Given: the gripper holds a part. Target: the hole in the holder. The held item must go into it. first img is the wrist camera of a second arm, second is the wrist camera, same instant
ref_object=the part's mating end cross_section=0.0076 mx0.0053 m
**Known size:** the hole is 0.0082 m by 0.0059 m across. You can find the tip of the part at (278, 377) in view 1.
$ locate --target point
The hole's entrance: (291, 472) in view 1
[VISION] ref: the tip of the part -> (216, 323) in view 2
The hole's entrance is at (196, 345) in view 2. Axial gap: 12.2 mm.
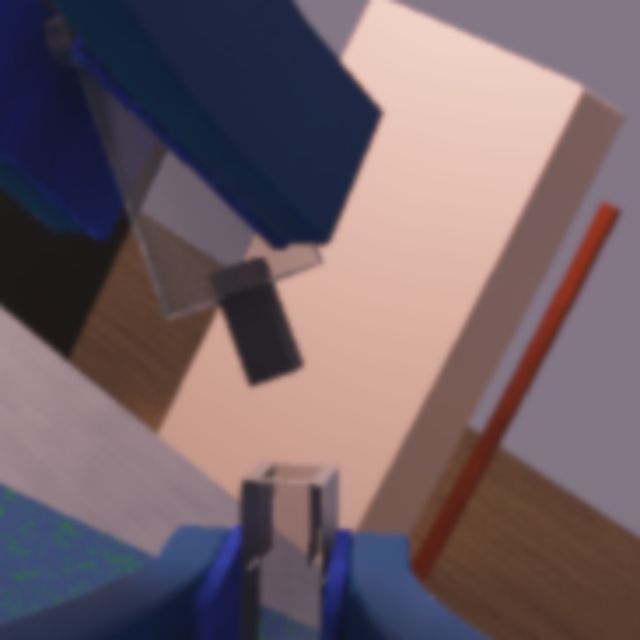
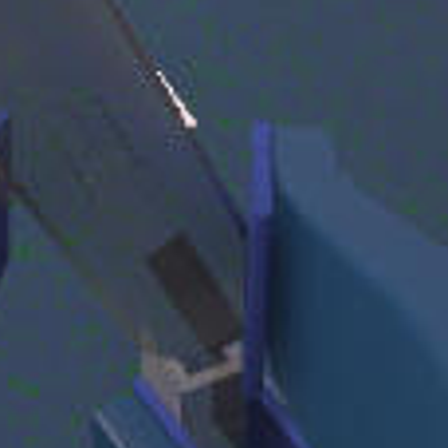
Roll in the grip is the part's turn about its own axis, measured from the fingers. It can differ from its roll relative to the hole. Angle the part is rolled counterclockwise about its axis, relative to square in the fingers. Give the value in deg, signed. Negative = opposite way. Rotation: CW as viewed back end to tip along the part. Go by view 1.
+32
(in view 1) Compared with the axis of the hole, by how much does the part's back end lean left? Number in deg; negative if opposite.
+21
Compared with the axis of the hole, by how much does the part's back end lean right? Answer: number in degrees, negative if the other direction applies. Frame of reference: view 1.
-21
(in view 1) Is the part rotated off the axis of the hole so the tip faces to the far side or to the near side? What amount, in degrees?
6° to the near side
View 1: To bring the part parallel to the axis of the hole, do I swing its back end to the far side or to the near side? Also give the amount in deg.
6° to the near side
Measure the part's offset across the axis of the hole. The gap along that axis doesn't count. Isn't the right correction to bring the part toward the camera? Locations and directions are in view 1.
No
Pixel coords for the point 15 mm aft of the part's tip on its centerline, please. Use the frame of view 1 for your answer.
(232, 252)
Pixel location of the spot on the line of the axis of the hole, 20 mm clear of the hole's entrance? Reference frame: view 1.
(295, 303)
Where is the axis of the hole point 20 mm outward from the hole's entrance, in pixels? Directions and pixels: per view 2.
(199, 241)
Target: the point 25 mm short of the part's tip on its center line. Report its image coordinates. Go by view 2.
(141, 214)
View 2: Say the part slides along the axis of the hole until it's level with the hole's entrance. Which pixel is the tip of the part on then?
(213, 383)
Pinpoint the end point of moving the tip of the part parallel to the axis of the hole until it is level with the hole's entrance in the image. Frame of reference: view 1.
(276, 482)
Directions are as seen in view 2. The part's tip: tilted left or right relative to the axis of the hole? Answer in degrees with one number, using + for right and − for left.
+20
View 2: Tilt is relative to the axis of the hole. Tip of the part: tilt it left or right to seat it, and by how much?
Left by 20°
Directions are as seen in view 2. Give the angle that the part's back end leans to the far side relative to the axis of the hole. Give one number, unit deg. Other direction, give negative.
-9
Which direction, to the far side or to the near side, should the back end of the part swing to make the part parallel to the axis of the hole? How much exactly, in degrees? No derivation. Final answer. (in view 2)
9° to the far side
